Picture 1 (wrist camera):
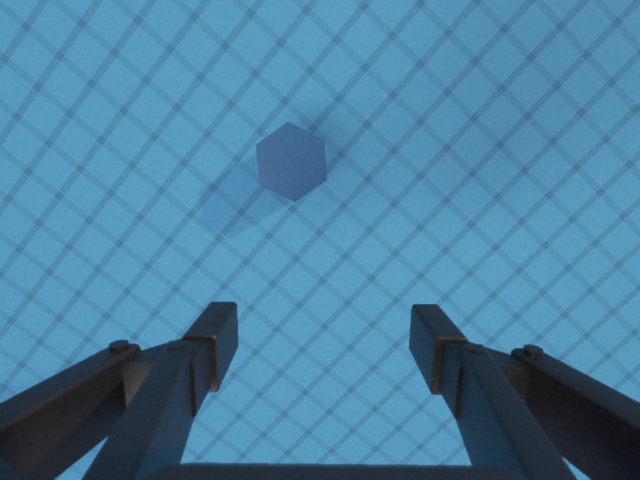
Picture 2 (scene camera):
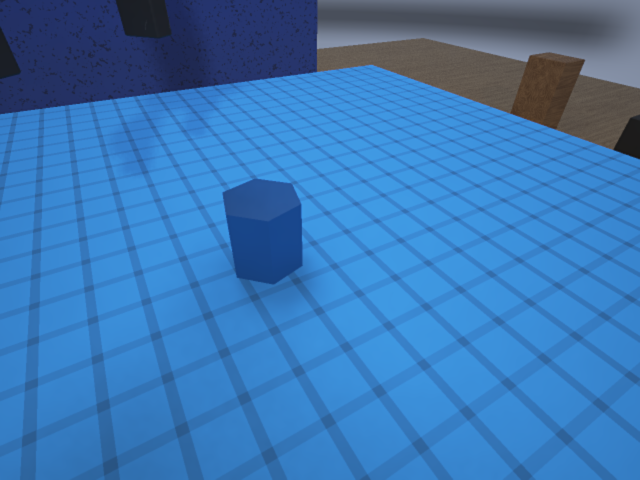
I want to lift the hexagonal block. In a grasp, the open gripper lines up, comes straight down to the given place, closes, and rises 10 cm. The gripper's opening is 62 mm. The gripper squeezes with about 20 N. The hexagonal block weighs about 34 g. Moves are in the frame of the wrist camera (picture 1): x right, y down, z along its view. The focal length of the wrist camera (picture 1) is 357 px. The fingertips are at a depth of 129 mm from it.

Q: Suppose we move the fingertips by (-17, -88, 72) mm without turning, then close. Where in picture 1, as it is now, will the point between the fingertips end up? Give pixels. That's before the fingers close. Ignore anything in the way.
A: (292, 139)

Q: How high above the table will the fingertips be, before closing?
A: 10 mm

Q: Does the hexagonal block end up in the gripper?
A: Yes

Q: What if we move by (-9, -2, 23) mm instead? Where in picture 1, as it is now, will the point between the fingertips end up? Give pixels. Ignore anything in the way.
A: (303, 308)

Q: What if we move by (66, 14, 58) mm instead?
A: (448, 327)

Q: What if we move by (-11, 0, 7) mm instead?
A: (296, 321)

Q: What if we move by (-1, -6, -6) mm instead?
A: (320, 312)

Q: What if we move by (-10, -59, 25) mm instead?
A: (299, 174)

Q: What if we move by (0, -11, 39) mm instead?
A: (323, 283)

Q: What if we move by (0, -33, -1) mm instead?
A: (324, 236)
